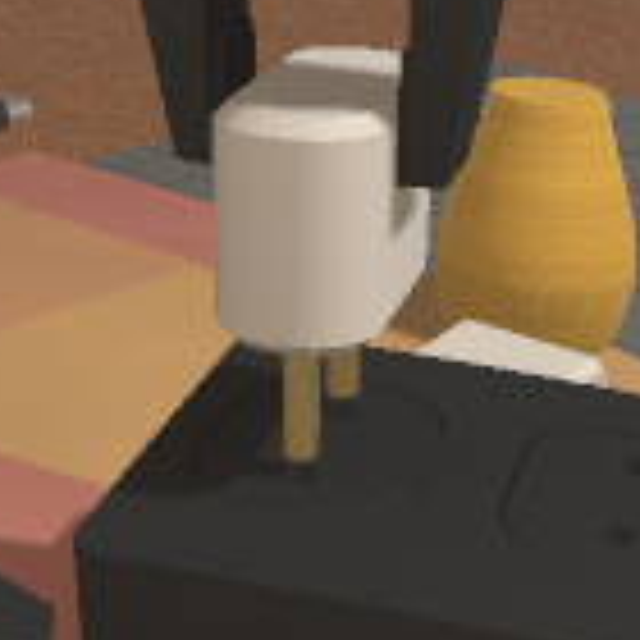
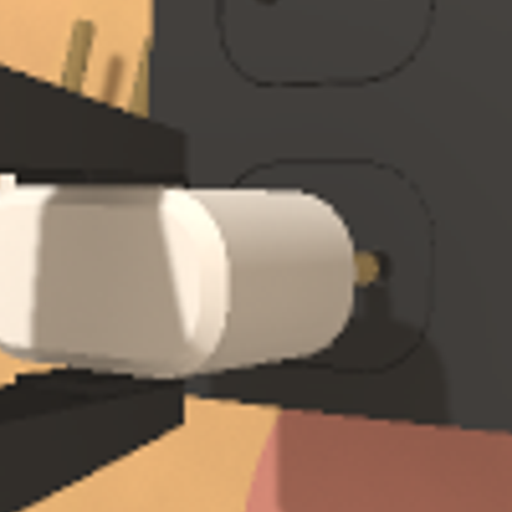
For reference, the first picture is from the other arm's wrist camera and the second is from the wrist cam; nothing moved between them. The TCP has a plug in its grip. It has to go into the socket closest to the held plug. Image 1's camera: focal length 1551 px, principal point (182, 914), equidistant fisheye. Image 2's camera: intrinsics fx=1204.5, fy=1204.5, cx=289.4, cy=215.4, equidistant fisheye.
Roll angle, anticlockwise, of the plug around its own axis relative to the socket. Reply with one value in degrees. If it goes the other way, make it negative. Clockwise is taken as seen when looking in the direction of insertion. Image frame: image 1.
0
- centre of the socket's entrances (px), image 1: (320, 441)
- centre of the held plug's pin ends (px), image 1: (322, 423)
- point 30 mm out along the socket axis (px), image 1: (326, 227)
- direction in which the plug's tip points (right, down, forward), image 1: [0.02, 0.70, 0.71]
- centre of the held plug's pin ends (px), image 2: (306, 265)
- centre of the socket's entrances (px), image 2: (318, 265)
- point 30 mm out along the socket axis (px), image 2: (185, 273)
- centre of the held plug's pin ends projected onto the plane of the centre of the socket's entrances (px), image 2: (316, 265)
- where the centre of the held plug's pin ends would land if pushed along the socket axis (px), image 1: (321, 440)
